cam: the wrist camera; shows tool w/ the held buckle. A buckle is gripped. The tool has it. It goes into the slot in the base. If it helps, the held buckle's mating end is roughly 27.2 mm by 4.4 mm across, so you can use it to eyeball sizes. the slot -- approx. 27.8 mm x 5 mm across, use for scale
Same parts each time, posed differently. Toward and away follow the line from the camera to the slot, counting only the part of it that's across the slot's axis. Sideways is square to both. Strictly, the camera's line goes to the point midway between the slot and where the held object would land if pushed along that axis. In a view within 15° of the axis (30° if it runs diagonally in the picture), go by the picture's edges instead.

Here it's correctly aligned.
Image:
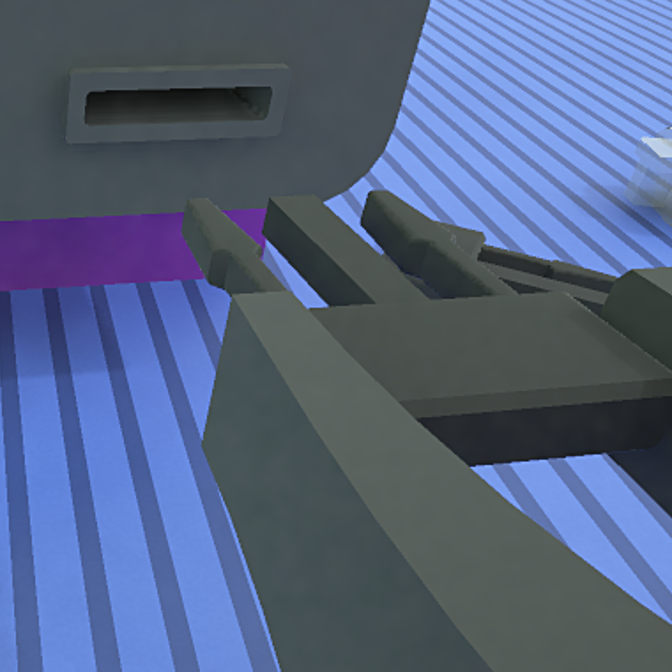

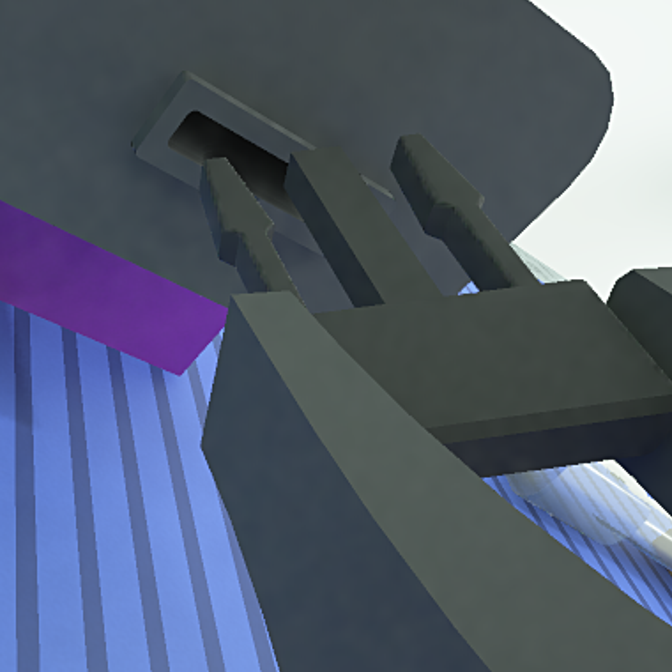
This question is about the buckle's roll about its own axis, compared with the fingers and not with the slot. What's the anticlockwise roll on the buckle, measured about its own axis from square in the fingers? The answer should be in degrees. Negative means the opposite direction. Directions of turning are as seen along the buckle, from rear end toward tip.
7

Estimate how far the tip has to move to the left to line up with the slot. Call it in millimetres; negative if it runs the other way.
4.2

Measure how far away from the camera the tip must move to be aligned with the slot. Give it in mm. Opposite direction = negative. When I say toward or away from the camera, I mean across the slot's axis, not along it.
1.2

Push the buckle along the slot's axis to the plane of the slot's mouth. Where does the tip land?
[299, 149]

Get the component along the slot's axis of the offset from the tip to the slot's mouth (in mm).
3.3 mm

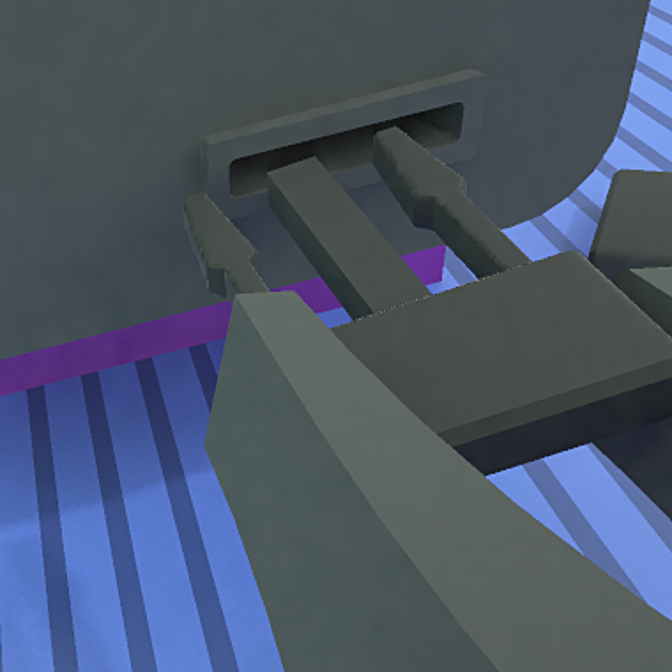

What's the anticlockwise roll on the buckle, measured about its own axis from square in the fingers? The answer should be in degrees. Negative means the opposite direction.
18

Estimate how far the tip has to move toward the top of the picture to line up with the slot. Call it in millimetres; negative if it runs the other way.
6.0

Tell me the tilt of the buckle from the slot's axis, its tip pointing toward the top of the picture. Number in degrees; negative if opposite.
6

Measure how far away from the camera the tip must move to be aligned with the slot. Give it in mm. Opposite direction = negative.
5.8

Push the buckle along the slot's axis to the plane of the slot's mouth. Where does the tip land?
[276, 166]

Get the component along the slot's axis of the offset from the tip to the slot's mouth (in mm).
3.6 mm

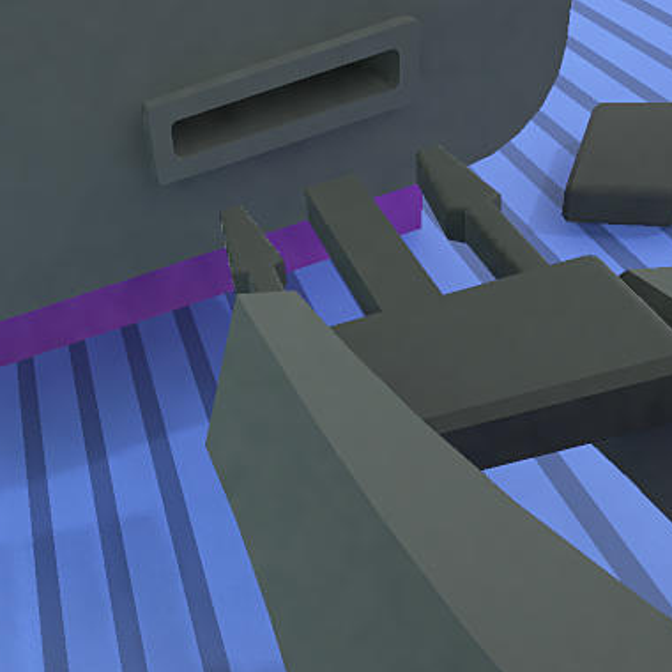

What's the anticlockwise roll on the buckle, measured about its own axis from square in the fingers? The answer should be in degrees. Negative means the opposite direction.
21

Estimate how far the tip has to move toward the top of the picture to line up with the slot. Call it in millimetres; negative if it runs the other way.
4.3

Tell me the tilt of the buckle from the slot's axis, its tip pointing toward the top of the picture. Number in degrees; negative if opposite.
7

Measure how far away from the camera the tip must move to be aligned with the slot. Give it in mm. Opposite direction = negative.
-5.3

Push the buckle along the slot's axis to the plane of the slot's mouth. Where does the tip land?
[288, 158]

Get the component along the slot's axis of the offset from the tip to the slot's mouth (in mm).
11.1 mm

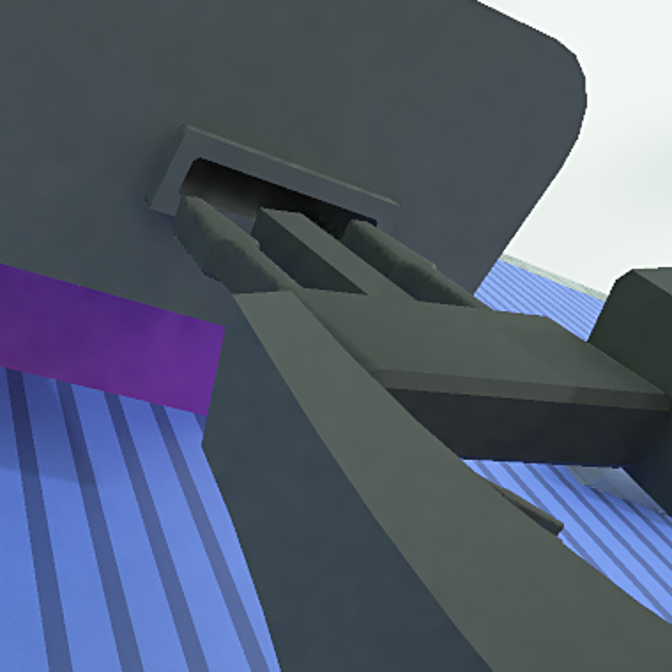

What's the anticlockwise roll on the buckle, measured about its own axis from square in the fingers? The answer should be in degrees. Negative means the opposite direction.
-11

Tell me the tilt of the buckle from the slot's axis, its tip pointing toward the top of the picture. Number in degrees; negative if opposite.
-2

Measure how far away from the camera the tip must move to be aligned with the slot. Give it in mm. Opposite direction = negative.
4.4

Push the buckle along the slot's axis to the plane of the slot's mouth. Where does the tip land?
[245, 202]

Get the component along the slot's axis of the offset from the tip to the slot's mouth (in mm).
7.3 mm

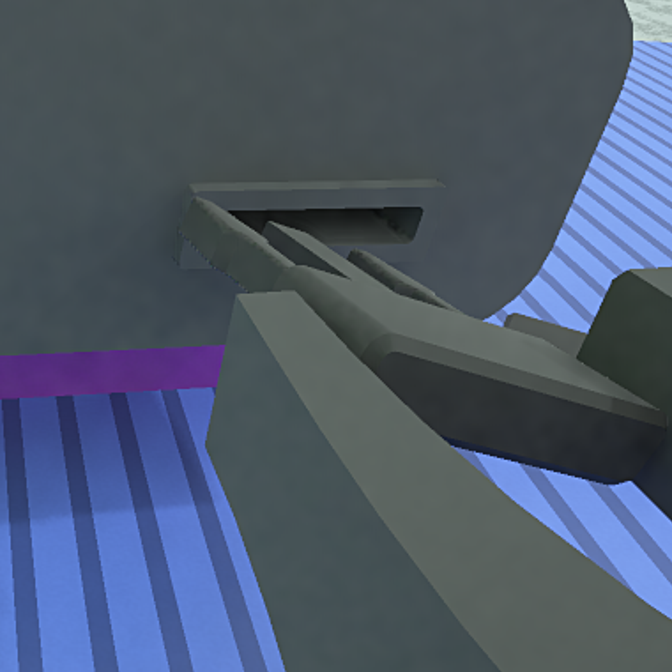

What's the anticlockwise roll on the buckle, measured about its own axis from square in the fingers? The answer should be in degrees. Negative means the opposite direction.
-19

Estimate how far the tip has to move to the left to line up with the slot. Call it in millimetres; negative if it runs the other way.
-4.1

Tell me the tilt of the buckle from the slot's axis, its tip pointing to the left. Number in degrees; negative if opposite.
6

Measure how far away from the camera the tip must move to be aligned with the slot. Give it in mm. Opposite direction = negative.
5.3

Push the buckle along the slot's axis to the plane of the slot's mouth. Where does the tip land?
[262, 227]

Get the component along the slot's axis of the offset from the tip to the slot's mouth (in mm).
4.2 mm

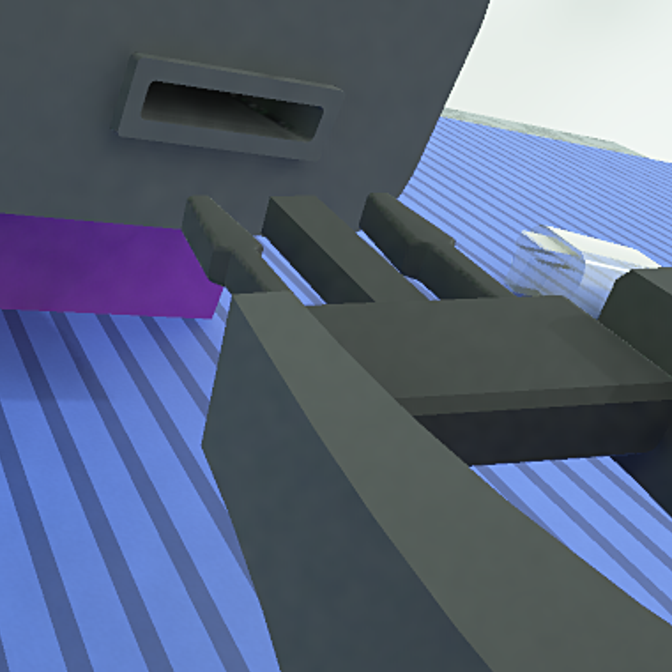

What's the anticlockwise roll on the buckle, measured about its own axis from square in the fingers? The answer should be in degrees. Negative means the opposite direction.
-2

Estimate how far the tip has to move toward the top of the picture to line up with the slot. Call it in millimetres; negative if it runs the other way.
6.3

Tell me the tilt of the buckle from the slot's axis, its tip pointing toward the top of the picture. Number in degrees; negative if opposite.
5

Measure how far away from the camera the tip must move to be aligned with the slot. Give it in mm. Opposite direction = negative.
4.0

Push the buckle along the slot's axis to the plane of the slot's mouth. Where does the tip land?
[186, 142]

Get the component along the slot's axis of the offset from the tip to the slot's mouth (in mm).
23.7 mm
